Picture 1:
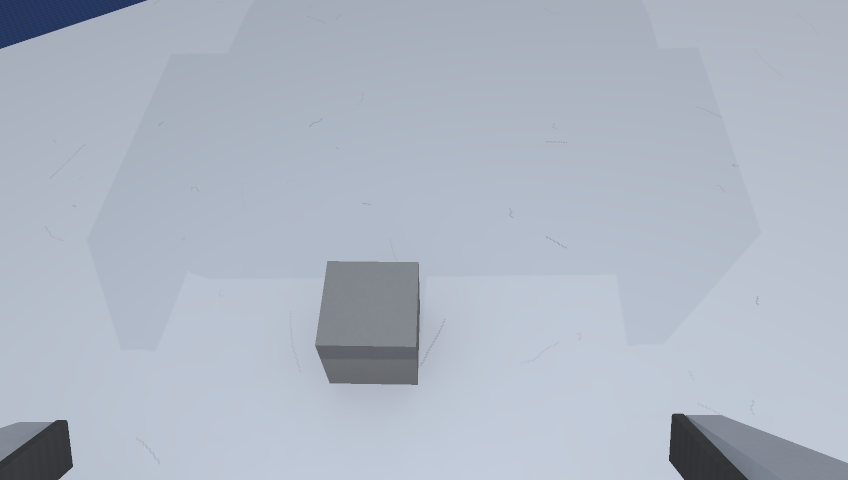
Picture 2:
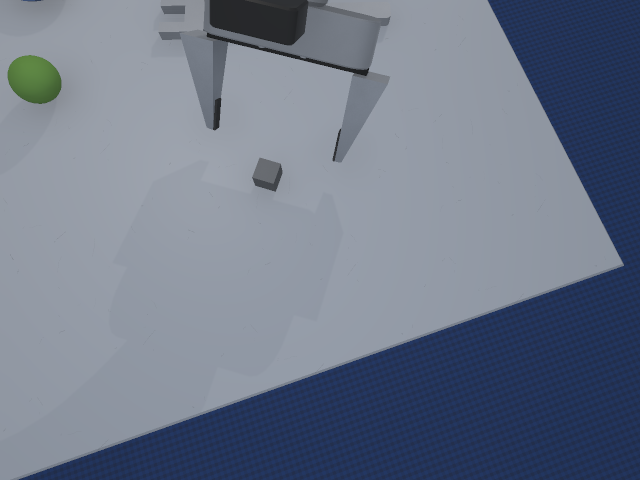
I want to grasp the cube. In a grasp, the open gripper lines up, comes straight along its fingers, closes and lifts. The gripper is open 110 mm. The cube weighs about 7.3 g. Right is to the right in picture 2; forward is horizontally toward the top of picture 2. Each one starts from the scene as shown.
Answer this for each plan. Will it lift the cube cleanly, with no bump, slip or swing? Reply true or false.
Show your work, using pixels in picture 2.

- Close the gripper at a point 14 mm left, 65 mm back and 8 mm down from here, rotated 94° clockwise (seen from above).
Open fingertips: (234, 272) and (280, 161)
Their height above the table: 10 mm
Way in: clear.
The fingers overlap it by 11 mm from their tips.
They meet a corner or a slope.
That's too steep for friction to hold.
Answer: false

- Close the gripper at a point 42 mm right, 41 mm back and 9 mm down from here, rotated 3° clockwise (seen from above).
Open fingertips: (263, 172) and (378, 209)
Their height above the table: 8 mm
Way in: a finger hits the cube at (264, 159).
Answer: false

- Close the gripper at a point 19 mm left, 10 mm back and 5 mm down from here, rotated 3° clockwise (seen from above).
Open fingertips: (198, 138) and (310, 174)
Their height above the table: 12 mm
Way in: clear.
The fingers overlap it by 2 mm from their tips.
They only catch its edge, so the first finger pushes it aside.
Answer: false

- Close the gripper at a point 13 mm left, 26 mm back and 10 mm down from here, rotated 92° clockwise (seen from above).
Open fingertips: (239, 230) and (280, 123)
Their height above the table: 8 mm
Way in: clear.
The fingers overlap it by 21 mm from their tips.
Width at the pads: 19 mm
Once gripped, the pads press on it head-on.
Weight: about 7.3 g
Center of mass: (267, 174)
The pads can hold that.
Answer: true

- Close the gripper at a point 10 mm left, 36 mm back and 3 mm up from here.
Open fingertips: (203, 164) and (322, 196)
Their height above the table: 21 mm
Way in: clear.
The fingers overlap it by 4 mm from their tips.
Width at the pads: 19 mm
Once gripped, the pads press on it head-on.
Weight: about 7.3 g
Center of mass: (267, 174)
The pads can hold that.
Answer: true

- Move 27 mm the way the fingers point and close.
Open fingertips: (215, 156) and (326, 186)
Their height above the table: -2 mm
Way in: a finger hits the table at (216, 149).
Answer: false
